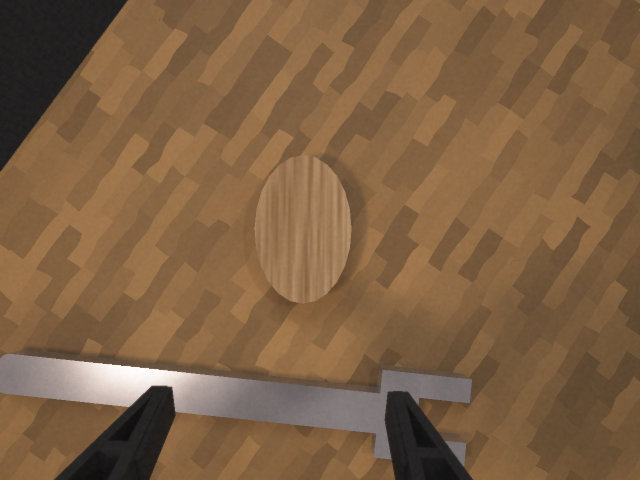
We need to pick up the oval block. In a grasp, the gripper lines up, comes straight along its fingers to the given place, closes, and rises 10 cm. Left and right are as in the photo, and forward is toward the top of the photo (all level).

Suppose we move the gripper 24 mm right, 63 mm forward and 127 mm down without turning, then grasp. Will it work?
No

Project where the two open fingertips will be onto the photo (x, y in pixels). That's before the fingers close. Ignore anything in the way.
[281, 230] and [390, 233]

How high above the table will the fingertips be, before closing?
11 mm
